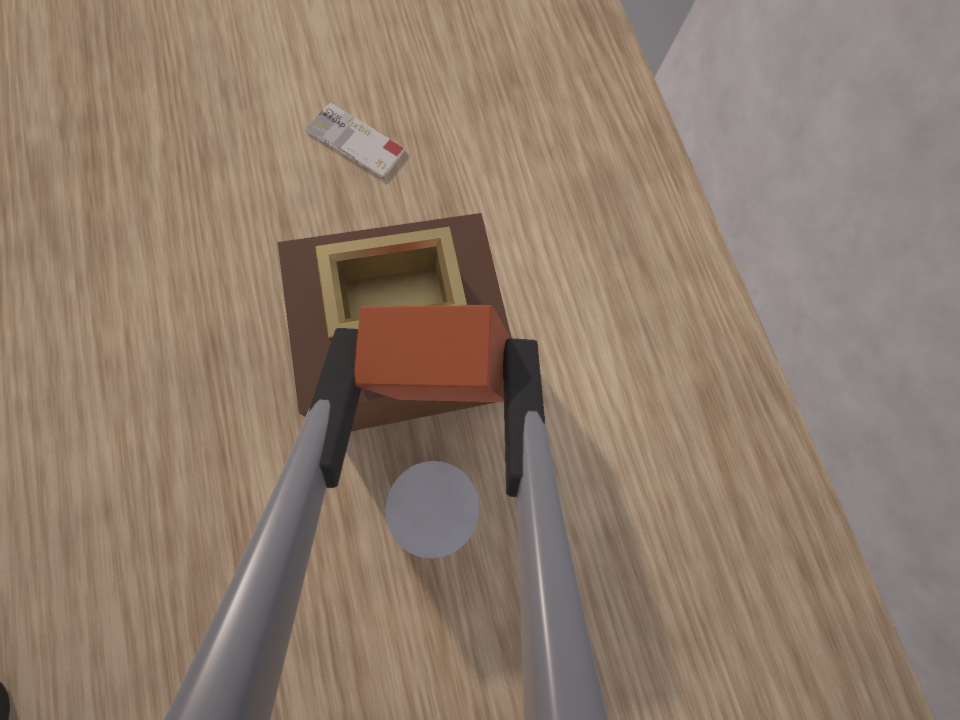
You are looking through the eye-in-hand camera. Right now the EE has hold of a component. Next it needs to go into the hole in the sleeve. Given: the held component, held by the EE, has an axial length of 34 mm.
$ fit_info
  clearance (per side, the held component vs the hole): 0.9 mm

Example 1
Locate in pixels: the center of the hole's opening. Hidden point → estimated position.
(391, 279)
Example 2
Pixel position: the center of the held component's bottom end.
(454, 368)
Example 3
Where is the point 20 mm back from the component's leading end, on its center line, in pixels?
(436, 356)
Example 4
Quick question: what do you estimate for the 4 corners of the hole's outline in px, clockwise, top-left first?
(335, 258), (436, 243), (447, 299), (344, 317)
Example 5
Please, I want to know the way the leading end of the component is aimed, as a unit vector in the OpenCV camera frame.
[0.19, 0.19, 0.97]
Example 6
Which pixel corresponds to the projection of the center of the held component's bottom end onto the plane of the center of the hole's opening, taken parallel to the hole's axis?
(452, 377)
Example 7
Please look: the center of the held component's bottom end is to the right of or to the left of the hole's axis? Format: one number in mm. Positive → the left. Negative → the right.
-17.9
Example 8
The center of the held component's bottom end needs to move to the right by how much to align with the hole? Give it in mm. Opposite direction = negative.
-17.9
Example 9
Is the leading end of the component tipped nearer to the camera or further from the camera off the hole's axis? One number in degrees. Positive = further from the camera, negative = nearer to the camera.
2.6
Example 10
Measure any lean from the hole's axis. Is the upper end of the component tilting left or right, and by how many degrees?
Left, 16.1 degrees
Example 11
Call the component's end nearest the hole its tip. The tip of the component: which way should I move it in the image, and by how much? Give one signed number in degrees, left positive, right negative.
16.1°
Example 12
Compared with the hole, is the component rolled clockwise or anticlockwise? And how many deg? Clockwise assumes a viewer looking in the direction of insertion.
14.9° clockwise
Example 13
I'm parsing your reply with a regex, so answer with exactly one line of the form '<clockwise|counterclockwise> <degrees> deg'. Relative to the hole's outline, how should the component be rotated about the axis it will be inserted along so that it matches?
counterclockwise 14.9 deg
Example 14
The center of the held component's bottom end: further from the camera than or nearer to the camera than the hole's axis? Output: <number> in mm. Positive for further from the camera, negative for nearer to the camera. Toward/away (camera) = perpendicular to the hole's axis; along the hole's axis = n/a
-36.8
